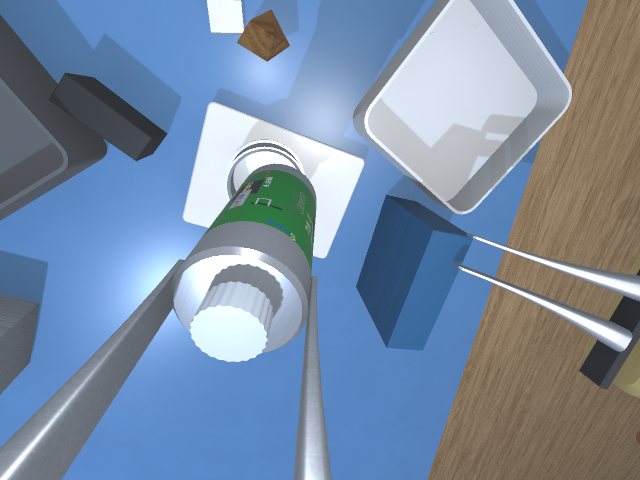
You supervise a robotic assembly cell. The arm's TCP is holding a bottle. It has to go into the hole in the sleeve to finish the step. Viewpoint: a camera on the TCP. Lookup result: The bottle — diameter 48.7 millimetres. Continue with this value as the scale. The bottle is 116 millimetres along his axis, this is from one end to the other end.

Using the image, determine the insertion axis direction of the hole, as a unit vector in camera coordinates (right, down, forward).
[-0.16, -0.39, 0.91]

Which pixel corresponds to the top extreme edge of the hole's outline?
[264, 151]

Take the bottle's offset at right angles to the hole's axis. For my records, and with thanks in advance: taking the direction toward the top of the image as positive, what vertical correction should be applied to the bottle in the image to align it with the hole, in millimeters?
+2.4 mm

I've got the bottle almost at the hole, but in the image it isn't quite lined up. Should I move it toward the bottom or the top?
top

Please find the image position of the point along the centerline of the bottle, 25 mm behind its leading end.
[273, 216]

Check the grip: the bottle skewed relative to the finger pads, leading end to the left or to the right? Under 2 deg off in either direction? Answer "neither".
neither

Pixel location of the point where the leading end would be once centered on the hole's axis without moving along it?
[266, 197]

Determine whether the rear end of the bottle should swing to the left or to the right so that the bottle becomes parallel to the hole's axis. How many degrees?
10.4 deg right

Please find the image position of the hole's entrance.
[266, 188]

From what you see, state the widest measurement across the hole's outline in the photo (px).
72

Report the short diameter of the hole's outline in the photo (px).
69

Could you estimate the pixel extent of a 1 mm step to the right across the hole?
1.4

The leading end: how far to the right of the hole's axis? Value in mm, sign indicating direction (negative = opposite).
7.7

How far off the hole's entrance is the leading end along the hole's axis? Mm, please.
Hard to tell from nearly end-on: about 11 to 35 mm. A look from the side would help.

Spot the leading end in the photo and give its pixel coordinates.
[279, 200]

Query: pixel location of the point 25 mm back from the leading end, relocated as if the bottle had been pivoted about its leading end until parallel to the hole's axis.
[281, 212]

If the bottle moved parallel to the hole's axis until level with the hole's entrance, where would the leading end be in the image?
[277, 191]

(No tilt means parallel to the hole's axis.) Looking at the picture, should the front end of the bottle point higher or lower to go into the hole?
lower

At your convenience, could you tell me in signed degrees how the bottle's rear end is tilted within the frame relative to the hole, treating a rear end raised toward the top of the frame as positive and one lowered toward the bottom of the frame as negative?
-5.2°

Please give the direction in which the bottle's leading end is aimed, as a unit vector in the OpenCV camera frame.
[0.02, -0.48, 0.88]
